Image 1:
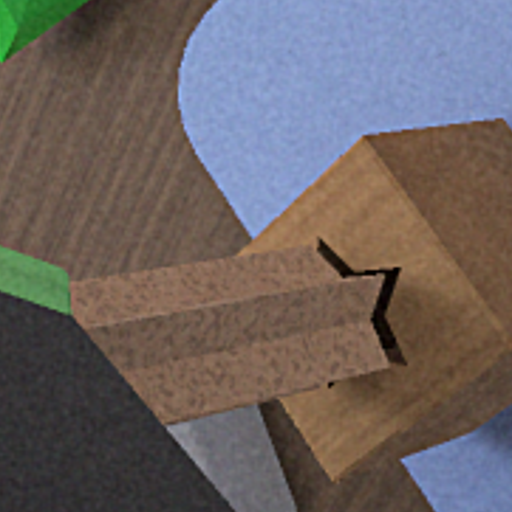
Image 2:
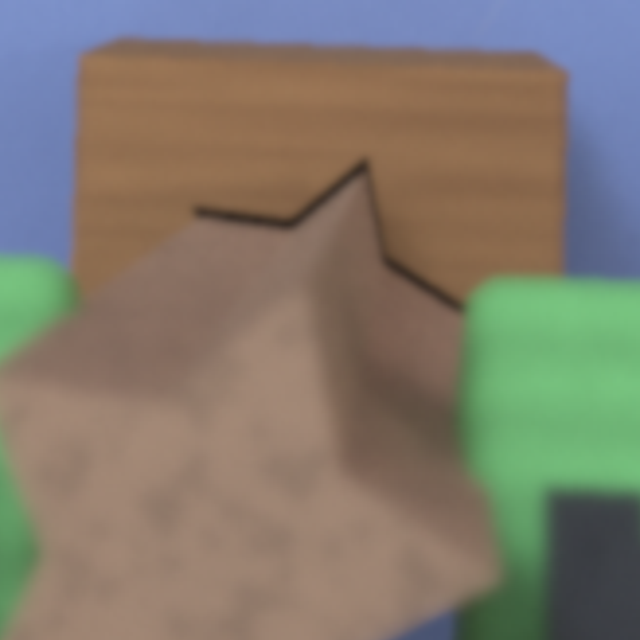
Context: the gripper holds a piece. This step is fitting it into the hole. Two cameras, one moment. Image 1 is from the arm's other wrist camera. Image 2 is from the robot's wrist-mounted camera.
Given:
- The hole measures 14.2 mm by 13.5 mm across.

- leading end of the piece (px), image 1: (334, 317)
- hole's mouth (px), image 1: (345, 314)
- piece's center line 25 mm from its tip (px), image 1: (139, 357)
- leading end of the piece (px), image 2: (315, 309)
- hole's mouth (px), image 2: (314, 302)
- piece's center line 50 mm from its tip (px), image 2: (249, 459)
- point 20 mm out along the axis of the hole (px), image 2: (307, 365)
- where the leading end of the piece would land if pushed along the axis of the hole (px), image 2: (315, 304)
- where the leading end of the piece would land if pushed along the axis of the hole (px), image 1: (346, 314)
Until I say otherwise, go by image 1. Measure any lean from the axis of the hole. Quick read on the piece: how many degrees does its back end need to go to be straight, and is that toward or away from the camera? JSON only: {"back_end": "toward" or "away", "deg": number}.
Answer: {"back_end": "toward", "deg": 2}
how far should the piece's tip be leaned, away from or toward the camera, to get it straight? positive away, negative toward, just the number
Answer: +2°
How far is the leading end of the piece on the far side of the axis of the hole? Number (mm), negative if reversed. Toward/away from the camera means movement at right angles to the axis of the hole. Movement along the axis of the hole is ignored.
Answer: -0.1
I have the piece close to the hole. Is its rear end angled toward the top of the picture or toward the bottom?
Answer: Top
